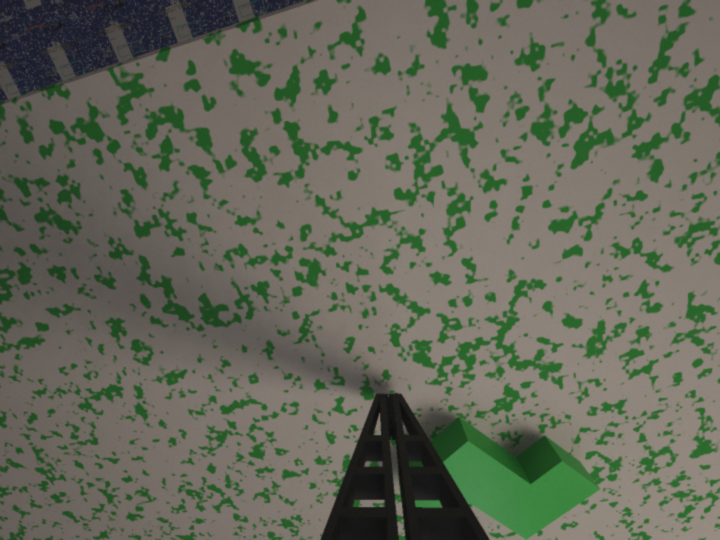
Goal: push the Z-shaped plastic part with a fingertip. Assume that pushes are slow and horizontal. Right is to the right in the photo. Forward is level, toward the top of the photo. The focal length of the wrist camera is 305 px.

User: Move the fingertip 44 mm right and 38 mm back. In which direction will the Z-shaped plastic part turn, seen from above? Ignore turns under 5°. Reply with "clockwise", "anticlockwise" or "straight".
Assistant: straight
